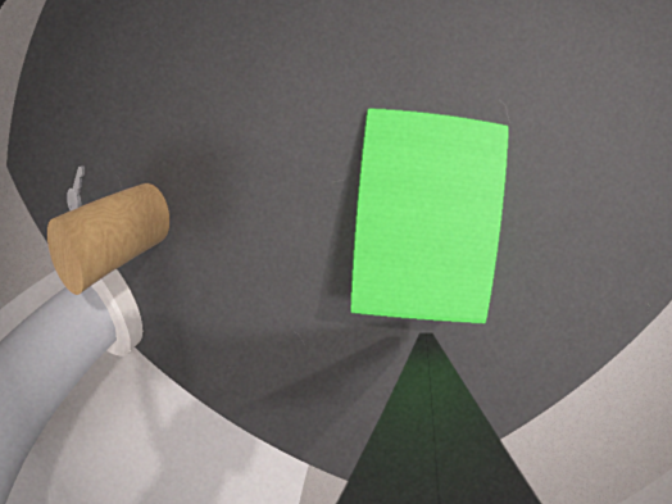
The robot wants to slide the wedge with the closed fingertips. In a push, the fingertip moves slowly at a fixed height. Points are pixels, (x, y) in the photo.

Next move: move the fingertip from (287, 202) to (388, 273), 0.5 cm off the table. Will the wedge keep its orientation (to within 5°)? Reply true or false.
false
